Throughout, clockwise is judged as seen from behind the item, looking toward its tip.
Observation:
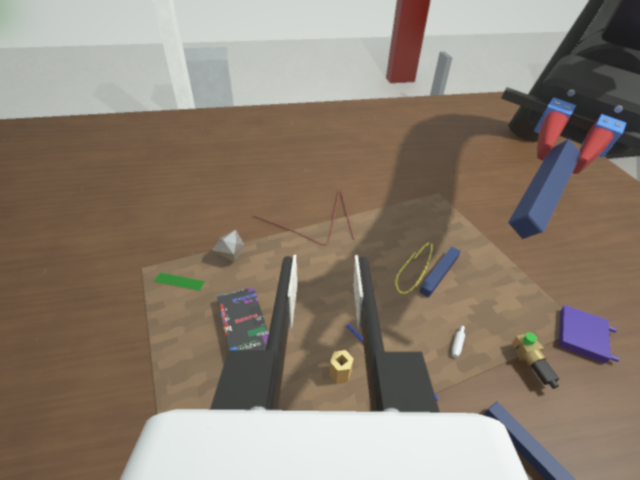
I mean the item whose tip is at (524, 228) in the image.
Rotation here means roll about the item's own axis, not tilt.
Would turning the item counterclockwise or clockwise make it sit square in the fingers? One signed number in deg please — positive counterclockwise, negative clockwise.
-29
